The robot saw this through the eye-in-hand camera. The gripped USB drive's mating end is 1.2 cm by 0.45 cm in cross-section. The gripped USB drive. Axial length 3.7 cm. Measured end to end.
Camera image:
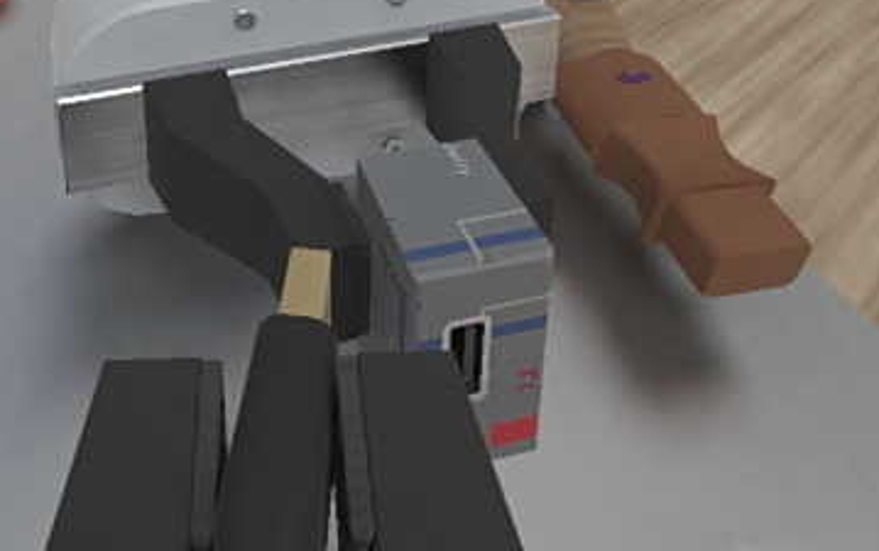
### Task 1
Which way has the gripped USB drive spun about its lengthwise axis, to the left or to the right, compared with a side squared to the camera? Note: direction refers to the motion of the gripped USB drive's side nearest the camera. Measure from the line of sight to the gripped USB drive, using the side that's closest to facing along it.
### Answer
Left

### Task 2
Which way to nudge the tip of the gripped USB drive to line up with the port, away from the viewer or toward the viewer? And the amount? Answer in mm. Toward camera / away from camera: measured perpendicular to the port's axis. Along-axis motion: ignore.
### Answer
Away, 30.6 mm

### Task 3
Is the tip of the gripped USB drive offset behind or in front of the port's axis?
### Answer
In front

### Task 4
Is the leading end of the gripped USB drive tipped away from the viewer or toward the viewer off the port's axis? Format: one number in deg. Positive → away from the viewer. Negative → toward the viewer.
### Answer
13

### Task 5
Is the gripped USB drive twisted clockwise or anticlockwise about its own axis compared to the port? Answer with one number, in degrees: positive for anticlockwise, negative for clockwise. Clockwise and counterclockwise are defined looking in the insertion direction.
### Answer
-1

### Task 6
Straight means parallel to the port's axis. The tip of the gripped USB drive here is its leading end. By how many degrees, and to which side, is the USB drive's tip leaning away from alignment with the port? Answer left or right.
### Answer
17 degrees, right
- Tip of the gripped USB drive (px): (311, 295)
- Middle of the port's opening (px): (465, 360)
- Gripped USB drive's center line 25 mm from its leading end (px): (278, 507)
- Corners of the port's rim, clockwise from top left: (449, 327), (484, 320), (480, 392), (446, 400)
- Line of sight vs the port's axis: 53°
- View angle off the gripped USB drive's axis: 40°
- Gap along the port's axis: 7.9 mm
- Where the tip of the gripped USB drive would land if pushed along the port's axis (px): (295, 244)
